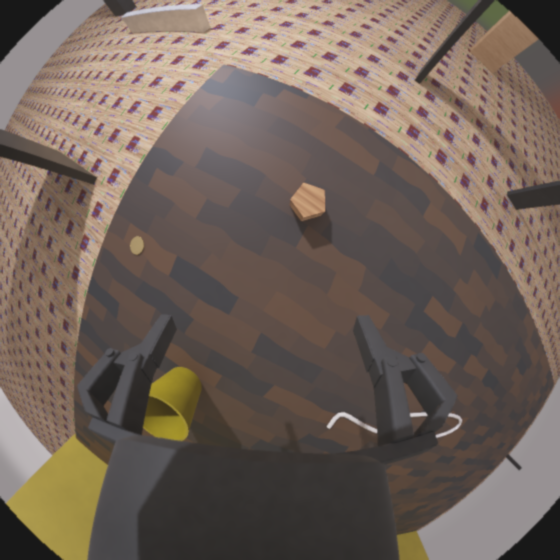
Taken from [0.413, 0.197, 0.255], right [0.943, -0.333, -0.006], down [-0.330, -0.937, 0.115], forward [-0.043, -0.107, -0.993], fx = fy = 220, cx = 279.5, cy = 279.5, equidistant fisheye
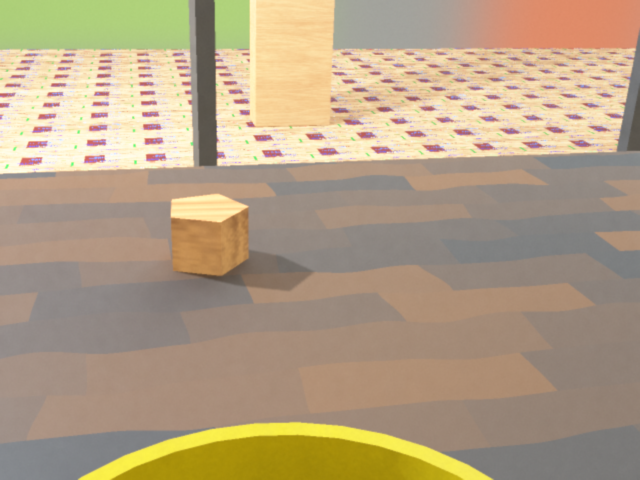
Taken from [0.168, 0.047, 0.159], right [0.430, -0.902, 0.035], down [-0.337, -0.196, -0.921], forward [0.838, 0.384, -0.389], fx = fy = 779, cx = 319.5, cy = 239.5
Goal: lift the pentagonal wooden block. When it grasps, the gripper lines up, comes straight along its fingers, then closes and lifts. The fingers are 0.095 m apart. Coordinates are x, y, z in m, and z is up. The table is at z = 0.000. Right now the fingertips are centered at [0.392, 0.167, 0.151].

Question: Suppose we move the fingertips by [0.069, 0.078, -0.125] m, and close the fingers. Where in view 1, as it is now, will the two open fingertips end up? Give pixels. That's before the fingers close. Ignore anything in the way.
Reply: [264, 196] and [352, 198]

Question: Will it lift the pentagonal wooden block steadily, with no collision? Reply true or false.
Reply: true
